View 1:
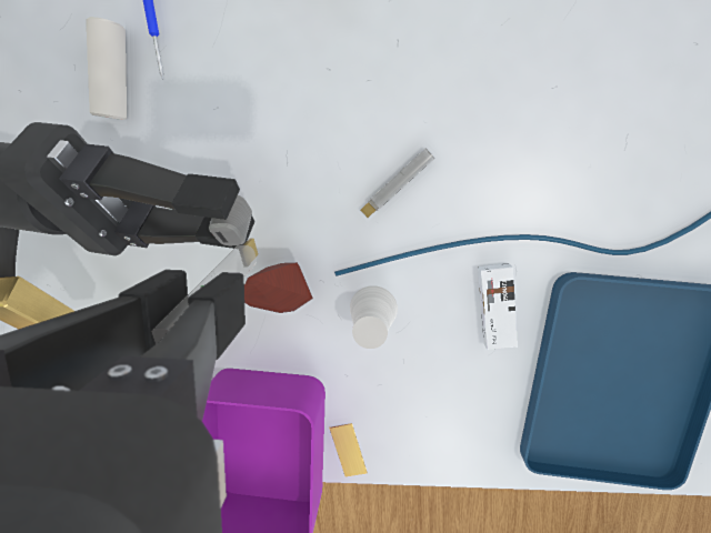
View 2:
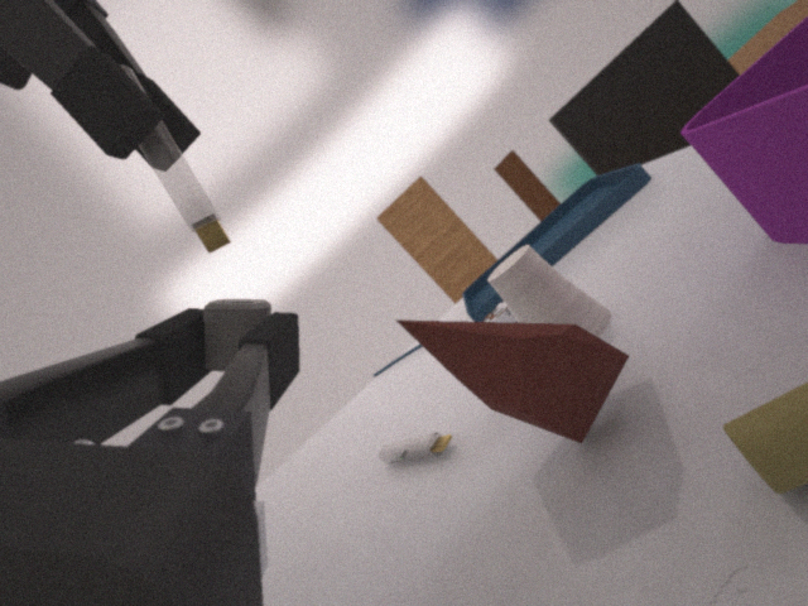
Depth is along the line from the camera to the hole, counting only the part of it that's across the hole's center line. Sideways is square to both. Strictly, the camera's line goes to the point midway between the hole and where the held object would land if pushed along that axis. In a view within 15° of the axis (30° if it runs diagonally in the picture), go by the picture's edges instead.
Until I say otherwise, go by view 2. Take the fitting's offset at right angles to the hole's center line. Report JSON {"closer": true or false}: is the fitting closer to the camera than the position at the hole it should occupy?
{"closer": false}
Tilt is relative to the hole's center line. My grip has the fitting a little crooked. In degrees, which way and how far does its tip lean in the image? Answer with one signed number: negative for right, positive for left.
-29°
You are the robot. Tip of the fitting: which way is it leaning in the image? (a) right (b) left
a
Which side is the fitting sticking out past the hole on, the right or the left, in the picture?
left
